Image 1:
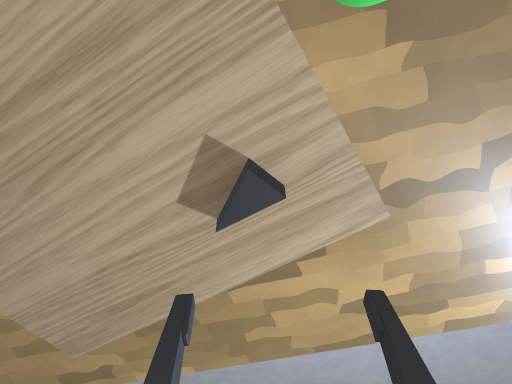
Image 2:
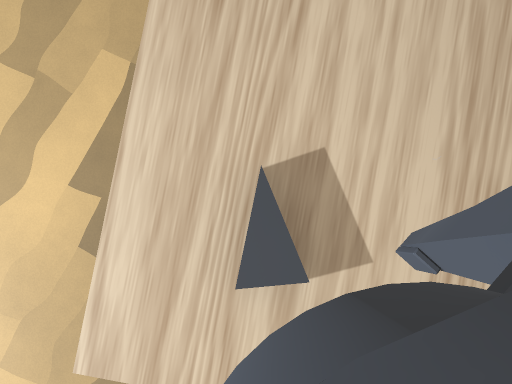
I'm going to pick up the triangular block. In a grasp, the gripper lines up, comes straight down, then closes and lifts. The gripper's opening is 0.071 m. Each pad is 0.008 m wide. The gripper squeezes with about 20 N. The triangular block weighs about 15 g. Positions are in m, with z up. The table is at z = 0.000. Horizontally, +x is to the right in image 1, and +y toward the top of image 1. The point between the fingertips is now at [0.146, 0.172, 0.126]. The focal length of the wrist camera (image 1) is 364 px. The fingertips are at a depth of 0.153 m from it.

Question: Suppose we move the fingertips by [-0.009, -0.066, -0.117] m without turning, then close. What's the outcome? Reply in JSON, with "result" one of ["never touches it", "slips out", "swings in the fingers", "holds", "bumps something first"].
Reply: {"result": "never touches it"}

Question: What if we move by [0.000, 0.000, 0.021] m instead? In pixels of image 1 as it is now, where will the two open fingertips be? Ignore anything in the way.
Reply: [187, 345] and [378, 340]

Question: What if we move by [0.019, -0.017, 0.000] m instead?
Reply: [241, 324] and [400, 320]
